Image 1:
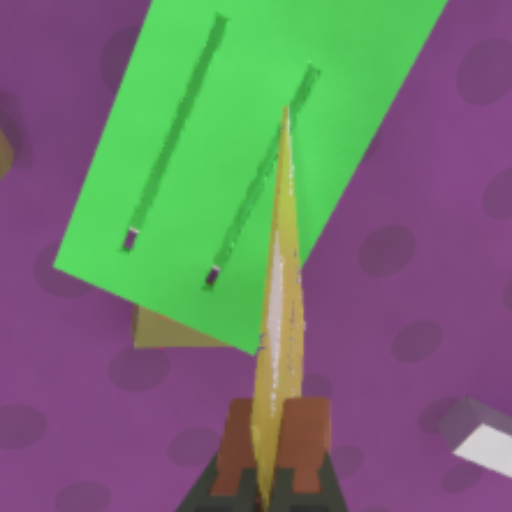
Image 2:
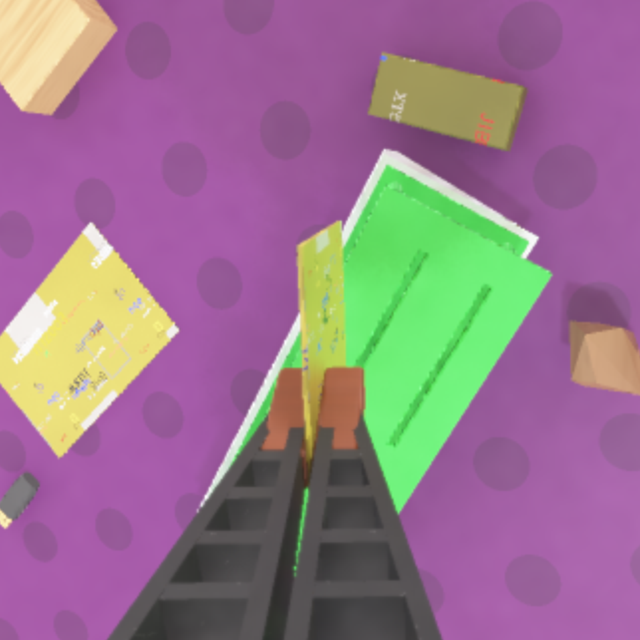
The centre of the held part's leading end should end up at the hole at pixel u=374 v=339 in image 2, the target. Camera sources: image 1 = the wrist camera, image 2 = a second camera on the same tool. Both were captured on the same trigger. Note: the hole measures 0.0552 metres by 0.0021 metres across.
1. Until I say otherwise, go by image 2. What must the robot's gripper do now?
Swing the held part's tail end 10° away from the viewer, pivoting on its leading end. Turn it 29° clockwise, as seen from its tail end. Move the held part 8.9 mm to the right and 5.6 mm away from the viewer. Then guide it straight in.
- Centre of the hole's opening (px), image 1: [256, 187]
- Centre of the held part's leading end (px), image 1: [294, 225]
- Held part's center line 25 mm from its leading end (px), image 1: [290, 297]
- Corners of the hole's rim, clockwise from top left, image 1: [309, 67], [318, 72], [211, 290], [203, 286]
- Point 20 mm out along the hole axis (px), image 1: [247, 224]
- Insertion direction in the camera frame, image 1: [0.01, -0.56, 0.83]
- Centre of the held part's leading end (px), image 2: [343, 323]
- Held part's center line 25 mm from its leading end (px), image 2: [336, 342]
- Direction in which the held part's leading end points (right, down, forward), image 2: [0.02, -0.23, 0.97]
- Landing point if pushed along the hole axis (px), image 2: [344, 317]
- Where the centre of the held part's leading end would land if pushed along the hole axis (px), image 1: [296, 215]
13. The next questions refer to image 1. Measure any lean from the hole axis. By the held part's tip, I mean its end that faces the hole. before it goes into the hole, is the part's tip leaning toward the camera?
yes
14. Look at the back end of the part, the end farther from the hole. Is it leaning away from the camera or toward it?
Away
